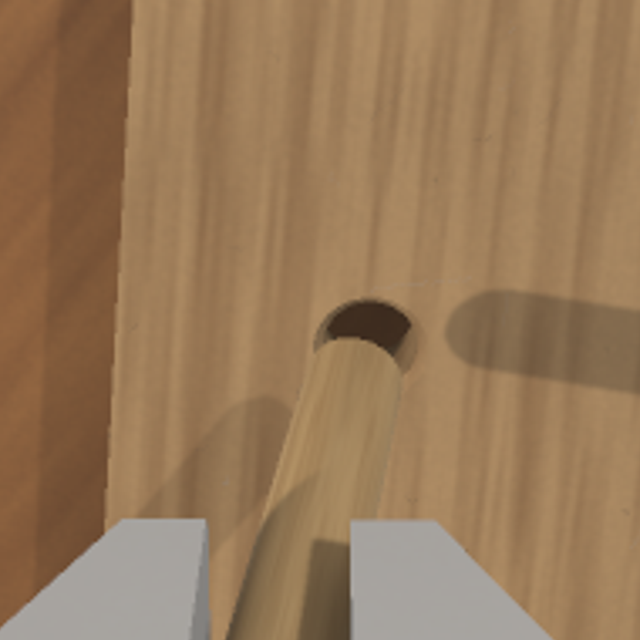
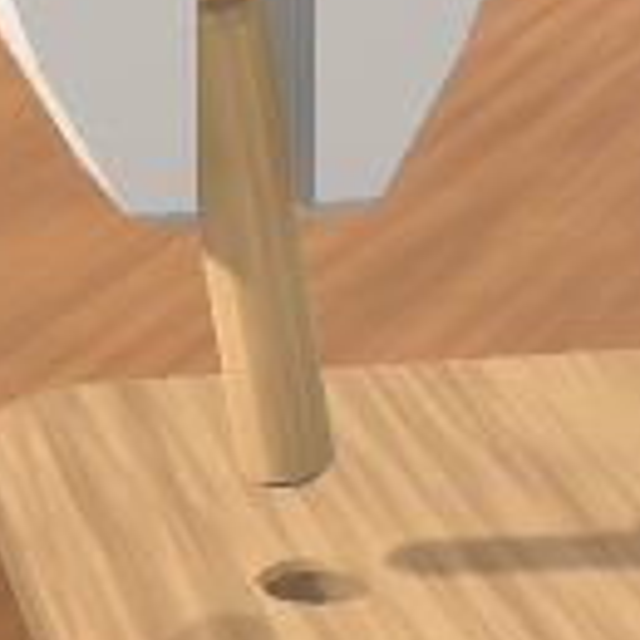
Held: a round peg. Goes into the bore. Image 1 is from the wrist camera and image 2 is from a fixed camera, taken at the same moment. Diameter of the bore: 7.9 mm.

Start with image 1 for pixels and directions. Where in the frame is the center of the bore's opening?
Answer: (370, 350)
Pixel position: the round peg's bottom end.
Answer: (356, 371)
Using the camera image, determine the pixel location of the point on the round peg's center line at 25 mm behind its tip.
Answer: (292, 626)
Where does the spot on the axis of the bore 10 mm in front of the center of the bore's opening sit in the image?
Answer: (373, 421)
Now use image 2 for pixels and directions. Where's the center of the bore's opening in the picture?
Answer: (317, 580)
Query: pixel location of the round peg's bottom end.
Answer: (289, 471)
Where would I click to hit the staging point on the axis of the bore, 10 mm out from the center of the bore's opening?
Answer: (316, 460)
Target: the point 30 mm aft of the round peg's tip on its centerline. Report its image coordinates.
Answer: (229, 112)
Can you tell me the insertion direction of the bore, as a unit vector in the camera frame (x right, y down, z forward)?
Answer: [-0.05, 0.90, 0.43]
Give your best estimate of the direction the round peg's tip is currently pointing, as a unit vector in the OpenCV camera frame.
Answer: [0.07, 0.83, 0.55]
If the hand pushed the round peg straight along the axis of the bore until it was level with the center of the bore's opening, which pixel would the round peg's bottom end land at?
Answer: (289, 567)
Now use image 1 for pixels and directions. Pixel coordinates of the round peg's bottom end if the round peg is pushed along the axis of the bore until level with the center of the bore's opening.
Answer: (355, 316)
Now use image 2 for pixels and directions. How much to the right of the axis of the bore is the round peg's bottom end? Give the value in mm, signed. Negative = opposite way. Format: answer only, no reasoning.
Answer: -2.1
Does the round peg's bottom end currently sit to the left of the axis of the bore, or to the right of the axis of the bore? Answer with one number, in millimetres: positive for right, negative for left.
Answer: -2.1
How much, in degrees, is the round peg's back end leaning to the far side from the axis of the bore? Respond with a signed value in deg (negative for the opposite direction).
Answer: -7.4
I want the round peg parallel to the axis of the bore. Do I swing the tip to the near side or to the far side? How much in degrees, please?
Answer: Near side, 7.4 deg
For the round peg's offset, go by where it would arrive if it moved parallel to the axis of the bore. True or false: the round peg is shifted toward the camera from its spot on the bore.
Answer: False
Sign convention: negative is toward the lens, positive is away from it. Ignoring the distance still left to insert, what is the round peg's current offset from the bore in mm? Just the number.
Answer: 2.6
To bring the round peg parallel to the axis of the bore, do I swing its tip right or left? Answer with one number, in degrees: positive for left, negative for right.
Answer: 7.9
